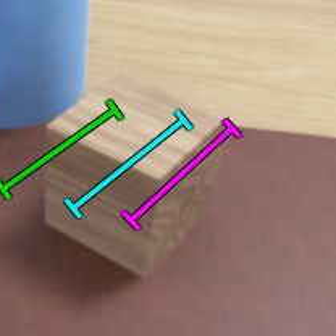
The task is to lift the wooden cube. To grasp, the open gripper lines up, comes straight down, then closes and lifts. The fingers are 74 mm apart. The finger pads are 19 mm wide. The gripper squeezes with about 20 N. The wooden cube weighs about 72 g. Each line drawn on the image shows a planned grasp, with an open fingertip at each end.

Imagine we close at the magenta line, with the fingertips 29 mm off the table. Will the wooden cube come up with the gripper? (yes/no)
yes
